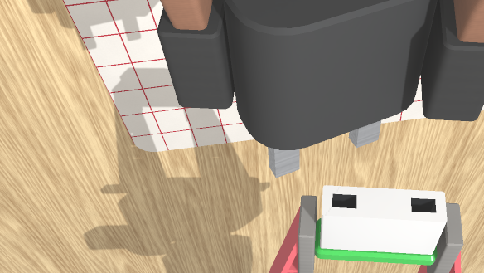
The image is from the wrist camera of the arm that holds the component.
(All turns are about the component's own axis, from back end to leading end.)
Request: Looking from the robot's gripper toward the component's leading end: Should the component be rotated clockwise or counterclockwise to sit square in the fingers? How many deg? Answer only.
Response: 29.9° clockwise
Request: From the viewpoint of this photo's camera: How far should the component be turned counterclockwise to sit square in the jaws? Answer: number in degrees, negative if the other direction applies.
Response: -29.9
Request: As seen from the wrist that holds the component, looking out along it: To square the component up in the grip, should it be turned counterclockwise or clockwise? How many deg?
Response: 29.9° clockwise
